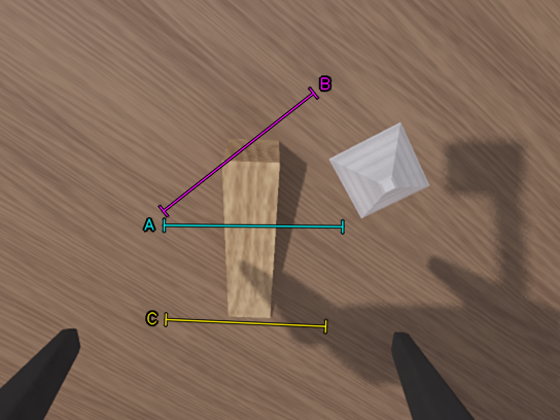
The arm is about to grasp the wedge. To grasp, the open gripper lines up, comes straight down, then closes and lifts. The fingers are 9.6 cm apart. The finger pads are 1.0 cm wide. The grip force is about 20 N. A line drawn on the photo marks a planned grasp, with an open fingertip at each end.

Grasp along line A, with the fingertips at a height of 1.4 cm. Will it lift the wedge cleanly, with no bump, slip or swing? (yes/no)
yes
